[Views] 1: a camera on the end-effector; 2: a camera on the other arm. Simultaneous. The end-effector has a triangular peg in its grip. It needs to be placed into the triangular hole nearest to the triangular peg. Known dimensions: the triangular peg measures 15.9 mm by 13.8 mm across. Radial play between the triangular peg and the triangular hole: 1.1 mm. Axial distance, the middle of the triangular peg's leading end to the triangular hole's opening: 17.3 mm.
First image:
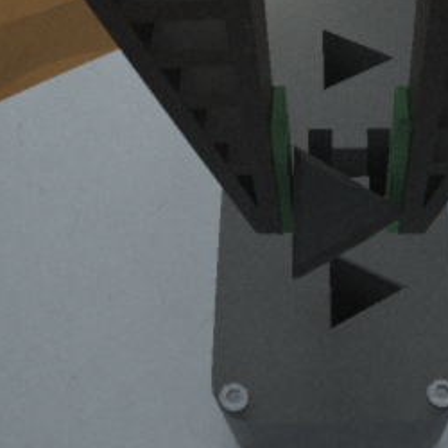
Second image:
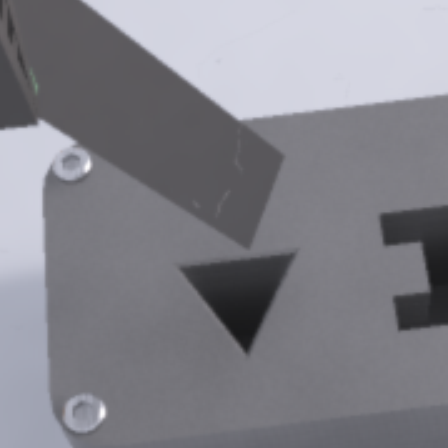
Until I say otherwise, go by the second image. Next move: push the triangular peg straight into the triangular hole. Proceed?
No. Tilt the triangular peg's tail end 26° right, pivoting on its tip. Move the triangular peg 0.3 cm left and 0.7 cm towards the camera. Then guide it straight in.
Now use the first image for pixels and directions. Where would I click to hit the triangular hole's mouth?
(354, 288)
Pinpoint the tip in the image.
(321, 241)
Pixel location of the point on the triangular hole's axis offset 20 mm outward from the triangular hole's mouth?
(356, 247)
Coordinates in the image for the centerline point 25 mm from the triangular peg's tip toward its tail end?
(323, 234)
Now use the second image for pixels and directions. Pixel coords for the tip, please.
(246, 199)
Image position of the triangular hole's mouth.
(239, 289)
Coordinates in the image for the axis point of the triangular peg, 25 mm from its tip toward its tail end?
(160, 140)
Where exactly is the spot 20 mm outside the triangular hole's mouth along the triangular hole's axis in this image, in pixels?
(230, 235)
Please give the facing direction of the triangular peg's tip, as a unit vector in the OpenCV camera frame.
[0.48, 0.38, 0.79]
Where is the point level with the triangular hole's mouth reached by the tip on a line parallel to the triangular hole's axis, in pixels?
(253, 247)
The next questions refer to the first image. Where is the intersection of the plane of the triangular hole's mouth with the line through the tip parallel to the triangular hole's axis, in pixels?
(323, 276)
